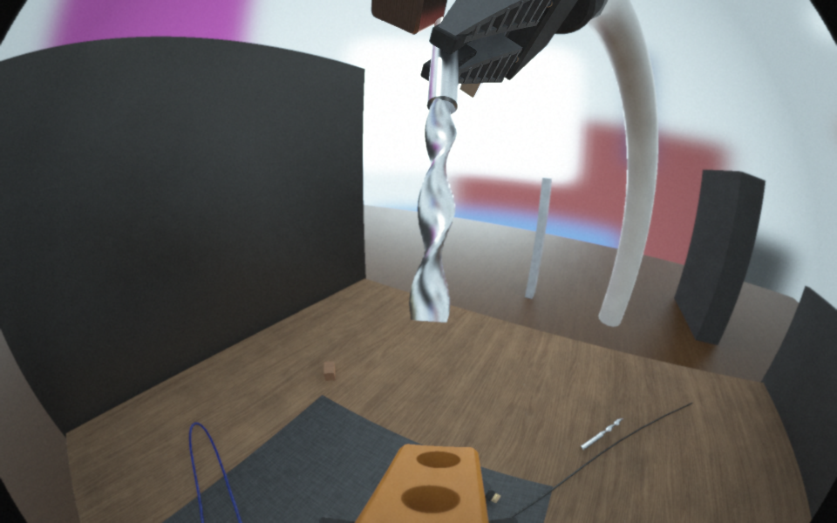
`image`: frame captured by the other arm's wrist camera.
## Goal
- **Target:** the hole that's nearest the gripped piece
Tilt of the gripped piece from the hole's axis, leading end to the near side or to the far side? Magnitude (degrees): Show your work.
If it were straight, the gripped piece would be seen about 93° from end-on
It's seen about 91° from end-on
Its tail end leans 93 - 91 = 2° to the near side, so its leading end points to the far side
Answer: far side, 2 degrees
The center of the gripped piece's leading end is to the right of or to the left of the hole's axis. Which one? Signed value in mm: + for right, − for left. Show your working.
Leading end at (428, 321), hole at (438, 459)
Gap along the axis ≈ 28.7 mm
Pushed straight in, it lands at (423, 453)
Its miss has a component of 15.5 px left
Scale that way ≈ 4.9 px/mm
Offset = 15.5 / 4.9 = 3.2 mm
Answer: -3.2
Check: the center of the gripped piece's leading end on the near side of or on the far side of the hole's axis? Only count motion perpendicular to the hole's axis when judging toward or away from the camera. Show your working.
Leading end at (428, 321), hole at (438, 459)
Gap along the axis ≈ 28.7 mm
Pushed straight in, it lands at (423, 453)
Its miss has a component of 5.6 px to the far side
Scale that way ≈ 1.82 px/mm
Offset = 5.6 / 1.82 = 3.1 mm
Answer: far side
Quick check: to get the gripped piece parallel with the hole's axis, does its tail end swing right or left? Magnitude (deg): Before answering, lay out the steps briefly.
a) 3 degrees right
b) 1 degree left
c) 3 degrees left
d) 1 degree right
Leading end at (428, 321)
50 mm back along its center line: (441, 120)
If it were straight, that would be at (432, 124)
The difference has a component of 9.0 px right
At about 3.82 px/mm, that's 9.0 / 3.82 = 2.4 mm
Its tail end leans asin(2.4 / 50) = 3° that way, so its leading end points left
Answer: c
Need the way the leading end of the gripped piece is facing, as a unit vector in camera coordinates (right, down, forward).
[-0.08, 0.97, -0.21]
